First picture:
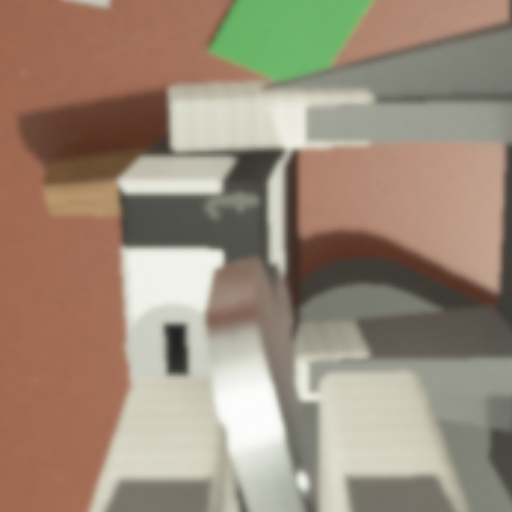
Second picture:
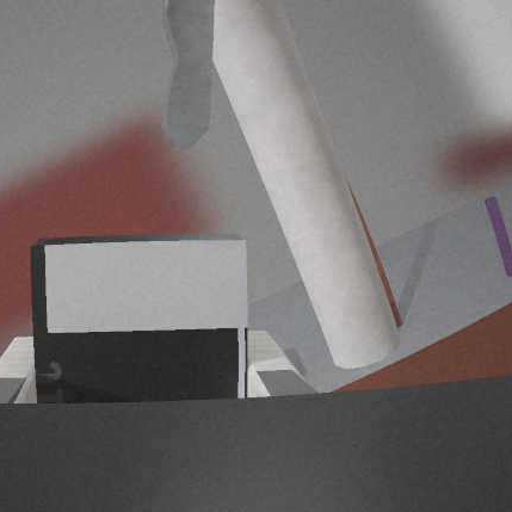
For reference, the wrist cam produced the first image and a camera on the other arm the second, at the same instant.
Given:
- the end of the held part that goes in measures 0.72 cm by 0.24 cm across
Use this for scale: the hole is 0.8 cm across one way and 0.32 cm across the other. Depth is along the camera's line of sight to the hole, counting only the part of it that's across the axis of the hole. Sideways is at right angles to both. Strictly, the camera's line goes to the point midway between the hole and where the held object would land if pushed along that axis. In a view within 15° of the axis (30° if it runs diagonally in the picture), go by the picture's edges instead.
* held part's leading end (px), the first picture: (275, 288)
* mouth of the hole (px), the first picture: (176, 351)
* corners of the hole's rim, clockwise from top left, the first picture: (162, 322), (187, 322), (190, 380), (166, 379)
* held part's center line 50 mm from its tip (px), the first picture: (278, 468)
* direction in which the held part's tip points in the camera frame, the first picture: [-0.02, -0.30, 0.95]
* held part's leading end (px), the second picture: (180, 148)
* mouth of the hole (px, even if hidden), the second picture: (96, 243)
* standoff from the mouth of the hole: 0.012 m
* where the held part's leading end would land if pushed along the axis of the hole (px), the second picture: (183, 230)
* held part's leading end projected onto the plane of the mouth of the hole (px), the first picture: (287, 256)

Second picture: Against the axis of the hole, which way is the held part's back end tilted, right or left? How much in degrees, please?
right, 5 deg

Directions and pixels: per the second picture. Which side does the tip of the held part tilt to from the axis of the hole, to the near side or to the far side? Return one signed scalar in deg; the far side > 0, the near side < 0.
8

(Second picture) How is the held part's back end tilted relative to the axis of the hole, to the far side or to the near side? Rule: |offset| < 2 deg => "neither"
near side

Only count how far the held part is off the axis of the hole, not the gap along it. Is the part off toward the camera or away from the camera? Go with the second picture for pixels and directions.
toward the camera

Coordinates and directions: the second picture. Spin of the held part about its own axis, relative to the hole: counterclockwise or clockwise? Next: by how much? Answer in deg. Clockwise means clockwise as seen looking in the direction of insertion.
counterclockwise, 14 deg

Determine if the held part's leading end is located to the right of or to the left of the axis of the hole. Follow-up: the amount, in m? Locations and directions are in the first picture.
right, 0.008 m

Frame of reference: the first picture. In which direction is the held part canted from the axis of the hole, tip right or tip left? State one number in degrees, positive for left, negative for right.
5

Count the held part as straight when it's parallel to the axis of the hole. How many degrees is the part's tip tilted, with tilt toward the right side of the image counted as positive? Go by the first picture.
-5°
